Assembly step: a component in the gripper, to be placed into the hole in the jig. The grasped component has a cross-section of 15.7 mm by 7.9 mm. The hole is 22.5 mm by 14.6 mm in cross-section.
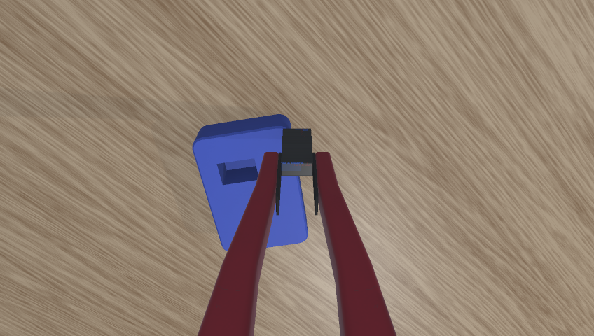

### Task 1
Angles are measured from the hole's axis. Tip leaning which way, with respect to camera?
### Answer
Toward the camera.
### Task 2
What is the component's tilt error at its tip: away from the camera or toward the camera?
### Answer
The tip is off by 7° toward the camera.
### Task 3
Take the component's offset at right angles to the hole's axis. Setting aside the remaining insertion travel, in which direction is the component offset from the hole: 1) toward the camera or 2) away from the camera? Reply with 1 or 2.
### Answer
1
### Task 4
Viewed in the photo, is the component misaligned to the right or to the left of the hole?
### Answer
Right
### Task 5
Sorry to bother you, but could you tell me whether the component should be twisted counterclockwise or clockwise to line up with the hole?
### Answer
Counterclockwise
